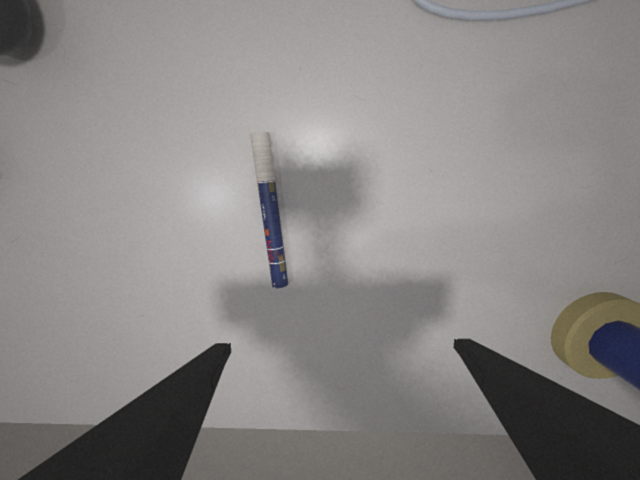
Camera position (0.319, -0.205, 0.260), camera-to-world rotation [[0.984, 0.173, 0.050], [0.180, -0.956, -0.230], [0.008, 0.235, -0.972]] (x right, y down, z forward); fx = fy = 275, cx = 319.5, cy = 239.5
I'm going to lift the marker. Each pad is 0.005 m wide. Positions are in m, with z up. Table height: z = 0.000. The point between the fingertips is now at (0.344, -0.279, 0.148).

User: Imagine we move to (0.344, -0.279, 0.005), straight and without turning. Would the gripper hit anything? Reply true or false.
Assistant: true

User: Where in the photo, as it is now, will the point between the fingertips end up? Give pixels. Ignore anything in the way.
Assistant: (329, 255)

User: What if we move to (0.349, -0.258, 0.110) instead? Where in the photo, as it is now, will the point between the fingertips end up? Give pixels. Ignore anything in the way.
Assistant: (351, 276)

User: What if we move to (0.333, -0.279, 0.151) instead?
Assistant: (320, 345)

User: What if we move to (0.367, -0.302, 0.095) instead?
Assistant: (362, 332)

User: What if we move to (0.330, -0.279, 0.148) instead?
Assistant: (313, 340)

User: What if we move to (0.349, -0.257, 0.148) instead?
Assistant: (365, 303)

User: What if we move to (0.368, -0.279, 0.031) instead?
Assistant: (358, 268)

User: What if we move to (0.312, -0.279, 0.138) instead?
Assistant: (276, 323)

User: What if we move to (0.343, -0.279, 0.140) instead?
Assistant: (338, 334)
